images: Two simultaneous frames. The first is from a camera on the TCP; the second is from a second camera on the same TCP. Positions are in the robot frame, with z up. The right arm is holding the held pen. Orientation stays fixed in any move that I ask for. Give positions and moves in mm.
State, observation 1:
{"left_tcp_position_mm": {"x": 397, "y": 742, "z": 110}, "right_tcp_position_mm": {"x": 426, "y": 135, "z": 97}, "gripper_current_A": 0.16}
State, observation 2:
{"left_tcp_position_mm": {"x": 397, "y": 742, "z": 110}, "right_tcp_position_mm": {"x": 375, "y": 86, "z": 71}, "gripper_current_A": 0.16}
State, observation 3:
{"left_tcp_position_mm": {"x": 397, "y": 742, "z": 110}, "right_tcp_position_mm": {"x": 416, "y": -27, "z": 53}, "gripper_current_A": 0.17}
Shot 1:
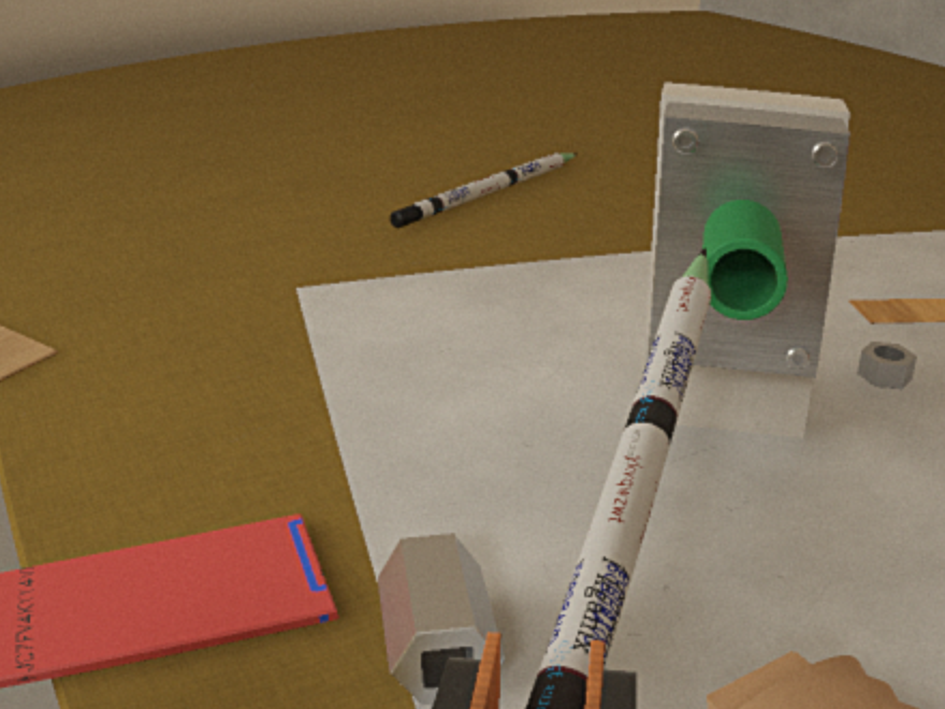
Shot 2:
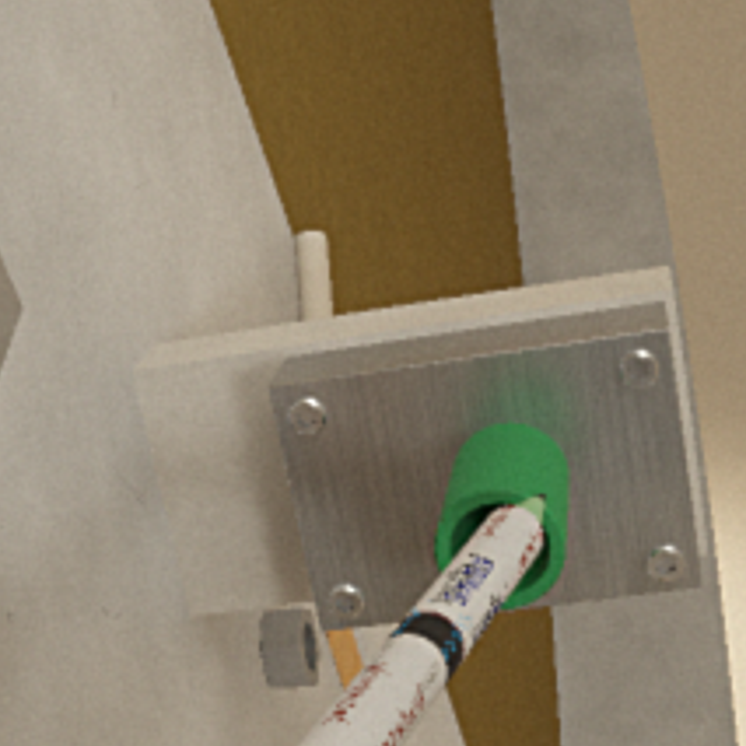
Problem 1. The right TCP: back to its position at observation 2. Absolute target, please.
{"x": 375, "y": 86, "z": 71}
